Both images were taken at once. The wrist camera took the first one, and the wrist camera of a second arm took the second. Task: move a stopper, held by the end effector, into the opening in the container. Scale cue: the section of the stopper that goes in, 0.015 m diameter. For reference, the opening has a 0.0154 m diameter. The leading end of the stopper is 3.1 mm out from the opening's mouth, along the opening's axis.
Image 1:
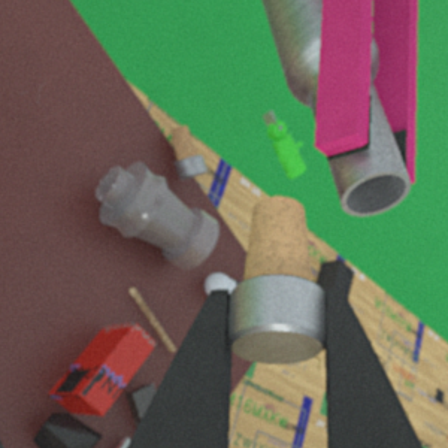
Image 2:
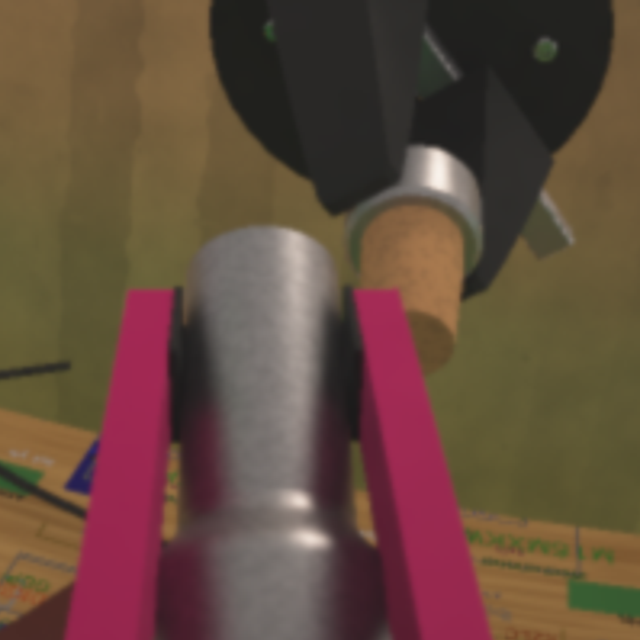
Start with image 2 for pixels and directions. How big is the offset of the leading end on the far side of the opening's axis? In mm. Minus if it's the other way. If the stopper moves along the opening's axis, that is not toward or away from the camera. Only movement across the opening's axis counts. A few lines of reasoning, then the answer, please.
Image 2: leading end at (408, 344), opening at (261, 279)
Image 1: leading end at (278, 212), opening at (376, 194)
Let g be the gap along the axis, d the offset away from image 2's camera, and s the offset to the right in image 2
s ≈ 17.7 mm
In image 2 it looks -9.4 mm out along the axis: 0.74 g - 0.67 d + 0.06 s = -9.4
In image 1 it looks -22.7 mm across the axis (right is positive): -0.97 d - 0.23 s = -22.7
Solving: g = 3.3 mm, d = 19.2 mm
Answer: 19.2

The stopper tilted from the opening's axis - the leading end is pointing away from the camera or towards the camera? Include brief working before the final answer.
Leading end at (408, 344)
30 mm back along its center line: (413, 216)
If it were straight, that would be at (387, 190)
The difference has a component of 25.0 px away from the camera
At about 4.64 px/mm, that's 25.0 / 4.64 = 5.4 mm
Its rear end leans asin(5.4 / 30) = 10° that way, so its leading end points towards the camera
Answer: Towards

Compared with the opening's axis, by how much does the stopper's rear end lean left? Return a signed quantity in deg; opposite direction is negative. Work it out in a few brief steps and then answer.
Leading end at (408, 344)
30 mm back along its center line: (413, 216)
If it were straight, that would be at (387, 190)
The difference has a component of 24.9 px right
At about 6.5 px/mm, that's 24.9 / 6.5 = 3.8 mm
Its rear end leans asin(3.8 / 30) = 7° that way, so its leading end points left
Answer: -7
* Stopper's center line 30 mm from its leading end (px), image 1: (277, 328)
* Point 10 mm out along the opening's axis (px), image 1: (387, 228)
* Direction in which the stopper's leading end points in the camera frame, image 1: [-0.01, -0.90, 0.43]
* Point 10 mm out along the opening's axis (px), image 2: (260, 220)
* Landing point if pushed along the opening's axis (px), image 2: (411, 362)
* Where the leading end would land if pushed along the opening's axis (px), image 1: (275, 201)

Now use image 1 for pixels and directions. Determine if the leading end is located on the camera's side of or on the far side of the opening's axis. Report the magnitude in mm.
Camera's side, 10.6 mm
